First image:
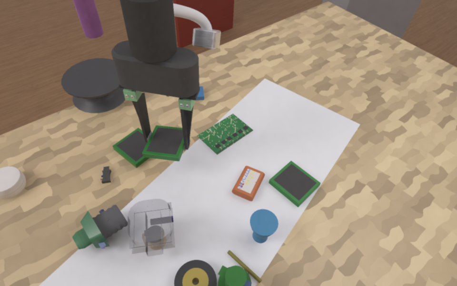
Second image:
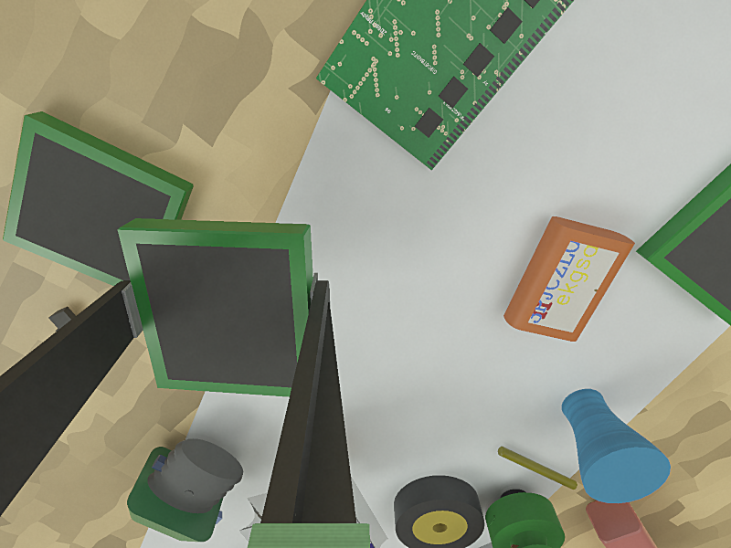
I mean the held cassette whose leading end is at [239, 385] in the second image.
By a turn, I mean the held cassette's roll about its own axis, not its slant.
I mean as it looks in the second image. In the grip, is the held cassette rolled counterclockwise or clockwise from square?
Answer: clockwise
